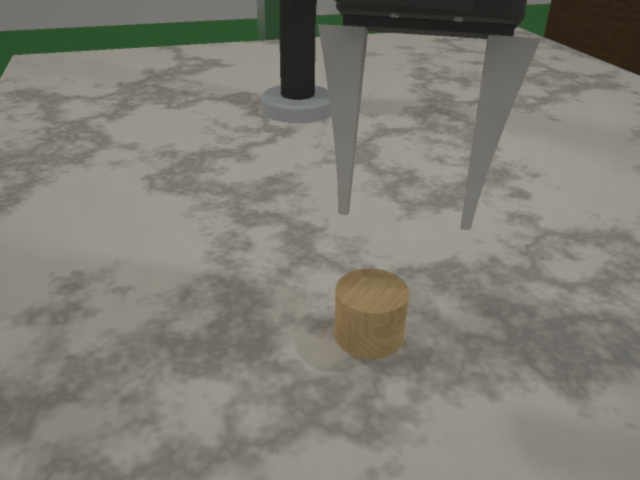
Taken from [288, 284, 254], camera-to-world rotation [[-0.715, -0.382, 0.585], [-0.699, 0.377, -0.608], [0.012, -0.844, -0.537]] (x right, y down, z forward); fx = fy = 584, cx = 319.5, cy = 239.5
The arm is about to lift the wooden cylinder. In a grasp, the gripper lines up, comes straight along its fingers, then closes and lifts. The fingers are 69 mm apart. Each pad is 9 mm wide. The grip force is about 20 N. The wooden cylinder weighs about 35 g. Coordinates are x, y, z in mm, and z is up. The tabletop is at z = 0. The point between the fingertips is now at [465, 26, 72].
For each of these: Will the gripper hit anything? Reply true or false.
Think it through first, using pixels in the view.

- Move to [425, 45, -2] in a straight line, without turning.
Path of the gripper's tip: [403, 221] to [425, 357]
Height above the table: 72 mm to -2 mm
After 42 mm, a finger hits the wooden cylinder at [359, 277].
Answer: true
